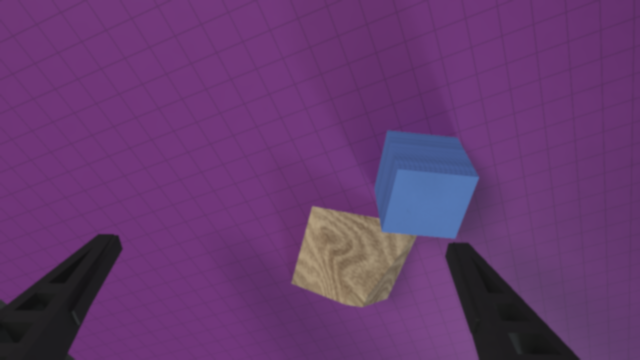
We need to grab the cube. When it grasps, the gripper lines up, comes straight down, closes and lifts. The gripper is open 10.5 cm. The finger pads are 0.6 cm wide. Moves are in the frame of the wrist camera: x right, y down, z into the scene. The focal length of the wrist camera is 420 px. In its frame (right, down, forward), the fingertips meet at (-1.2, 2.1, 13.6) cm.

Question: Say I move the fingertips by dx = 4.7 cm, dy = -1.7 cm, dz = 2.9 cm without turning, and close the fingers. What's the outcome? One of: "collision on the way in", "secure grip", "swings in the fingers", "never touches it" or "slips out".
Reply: secure grip

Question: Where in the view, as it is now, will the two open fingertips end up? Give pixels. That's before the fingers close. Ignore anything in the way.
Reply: (277, 187) and (544, 194)

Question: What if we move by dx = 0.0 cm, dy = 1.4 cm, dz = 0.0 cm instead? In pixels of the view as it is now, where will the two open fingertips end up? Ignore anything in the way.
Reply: (121, 284) and (446, 291)

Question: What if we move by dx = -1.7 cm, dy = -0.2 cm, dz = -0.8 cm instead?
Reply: (53, 237) and (398, 246)

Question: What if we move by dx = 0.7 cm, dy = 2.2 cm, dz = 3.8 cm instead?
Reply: (182, 280) and (435, 286)

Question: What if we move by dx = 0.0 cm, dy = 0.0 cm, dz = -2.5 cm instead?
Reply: (76, 255) and (474, 264)

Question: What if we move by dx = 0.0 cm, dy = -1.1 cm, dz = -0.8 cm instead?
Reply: (108, 209) and (454, 217)

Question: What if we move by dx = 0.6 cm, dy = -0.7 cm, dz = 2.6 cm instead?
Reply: (167, 214) and (440, 220)

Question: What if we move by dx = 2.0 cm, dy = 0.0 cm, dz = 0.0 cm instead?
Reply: (181, 241) and (506, 249)
